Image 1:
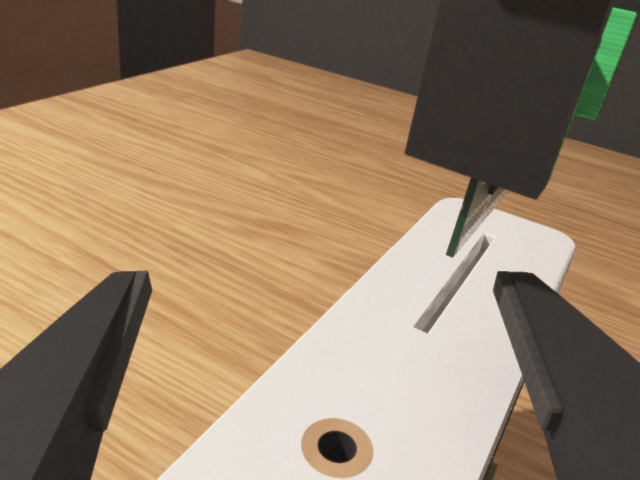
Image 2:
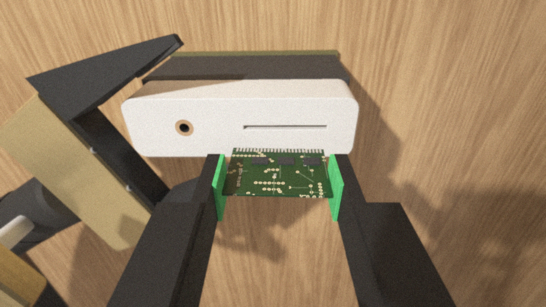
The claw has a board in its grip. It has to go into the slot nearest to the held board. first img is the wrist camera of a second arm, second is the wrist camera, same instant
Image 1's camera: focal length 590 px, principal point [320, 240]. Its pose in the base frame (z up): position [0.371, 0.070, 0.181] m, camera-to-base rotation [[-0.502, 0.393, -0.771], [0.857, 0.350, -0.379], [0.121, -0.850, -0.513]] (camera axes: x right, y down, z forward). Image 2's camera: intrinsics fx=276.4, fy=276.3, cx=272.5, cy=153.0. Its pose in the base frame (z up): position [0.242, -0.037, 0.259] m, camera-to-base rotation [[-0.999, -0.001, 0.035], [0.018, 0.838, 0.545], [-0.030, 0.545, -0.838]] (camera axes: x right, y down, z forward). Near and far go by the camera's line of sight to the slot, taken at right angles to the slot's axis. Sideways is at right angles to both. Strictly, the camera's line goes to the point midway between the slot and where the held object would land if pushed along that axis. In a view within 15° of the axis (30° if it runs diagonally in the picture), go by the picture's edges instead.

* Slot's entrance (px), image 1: [460, 275]
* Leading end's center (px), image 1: [489, 210]
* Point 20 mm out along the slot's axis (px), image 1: [481, 207]
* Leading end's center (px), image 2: [278, 149]
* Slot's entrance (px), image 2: [285, 127]
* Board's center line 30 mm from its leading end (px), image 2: [277, 183]
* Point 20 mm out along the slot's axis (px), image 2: [285, 143]
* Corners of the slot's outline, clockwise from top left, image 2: [243, 125], [327, 125], [326, 129], [243, 129]
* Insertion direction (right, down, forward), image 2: [0.03, -0.55, 0.84]
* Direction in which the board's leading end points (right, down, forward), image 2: [0.03, -0.58, 0.81]
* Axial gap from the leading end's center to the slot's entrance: 21.9 mm
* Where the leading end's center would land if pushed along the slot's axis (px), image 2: [278, 131]
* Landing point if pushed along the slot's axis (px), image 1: [465, 287]
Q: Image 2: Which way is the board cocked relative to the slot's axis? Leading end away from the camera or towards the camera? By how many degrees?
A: Towards, 2 degrees
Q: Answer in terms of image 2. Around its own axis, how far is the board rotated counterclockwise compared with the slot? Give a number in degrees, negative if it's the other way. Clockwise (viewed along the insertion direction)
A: -1
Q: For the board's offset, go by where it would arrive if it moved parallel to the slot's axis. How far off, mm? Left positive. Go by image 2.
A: 4.2 mm
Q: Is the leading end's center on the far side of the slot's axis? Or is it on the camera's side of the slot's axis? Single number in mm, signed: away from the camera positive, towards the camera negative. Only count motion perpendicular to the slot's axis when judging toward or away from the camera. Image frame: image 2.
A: 2.7
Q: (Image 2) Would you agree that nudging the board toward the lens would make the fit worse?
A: No
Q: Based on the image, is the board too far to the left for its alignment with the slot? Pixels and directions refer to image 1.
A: No
